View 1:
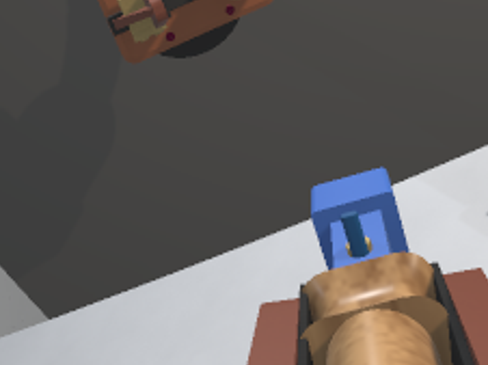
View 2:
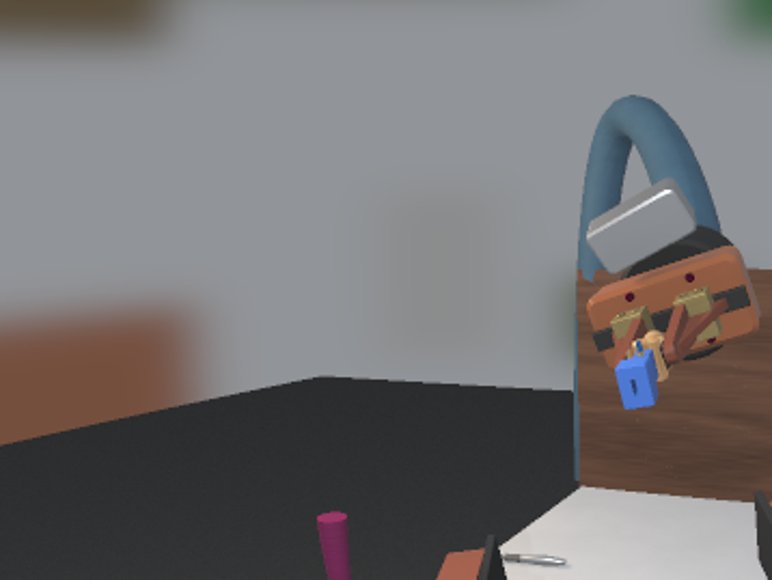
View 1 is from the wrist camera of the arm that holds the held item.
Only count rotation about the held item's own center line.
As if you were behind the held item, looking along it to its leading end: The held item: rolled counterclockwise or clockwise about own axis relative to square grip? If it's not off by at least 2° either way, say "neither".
Counterclockwise
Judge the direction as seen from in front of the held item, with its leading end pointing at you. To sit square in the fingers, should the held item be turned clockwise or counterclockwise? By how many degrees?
7° counterclockwise
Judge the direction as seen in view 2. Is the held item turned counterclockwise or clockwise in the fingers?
Clockwise
